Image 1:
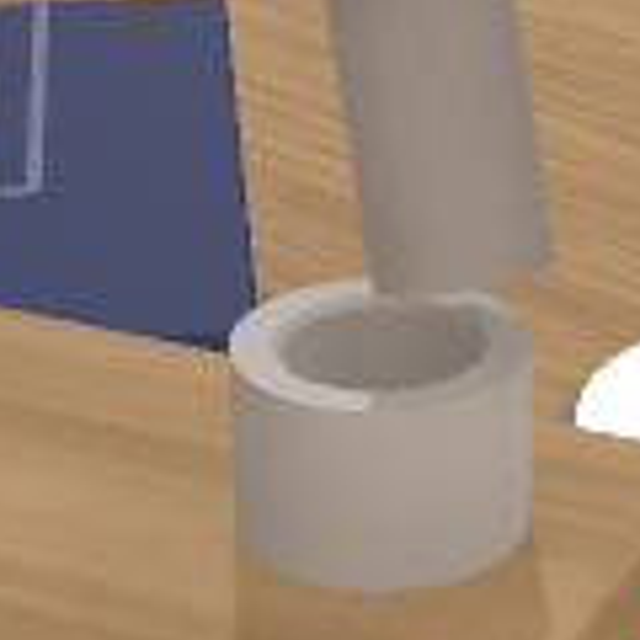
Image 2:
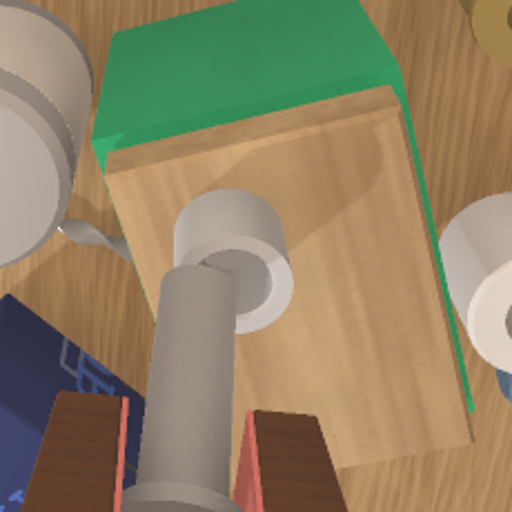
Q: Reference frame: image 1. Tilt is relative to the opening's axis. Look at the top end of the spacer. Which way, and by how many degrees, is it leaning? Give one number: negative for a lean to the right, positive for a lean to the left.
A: +9°
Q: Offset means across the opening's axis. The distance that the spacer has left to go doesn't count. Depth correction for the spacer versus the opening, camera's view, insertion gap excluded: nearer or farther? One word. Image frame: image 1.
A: nearer
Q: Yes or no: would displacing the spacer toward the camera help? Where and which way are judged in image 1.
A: Yes
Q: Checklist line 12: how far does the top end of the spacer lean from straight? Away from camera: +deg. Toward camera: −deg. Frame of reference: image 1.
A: 15°
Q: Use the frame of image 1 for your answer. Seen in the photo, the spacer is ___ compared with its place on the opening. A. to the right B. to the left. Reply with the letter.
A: A
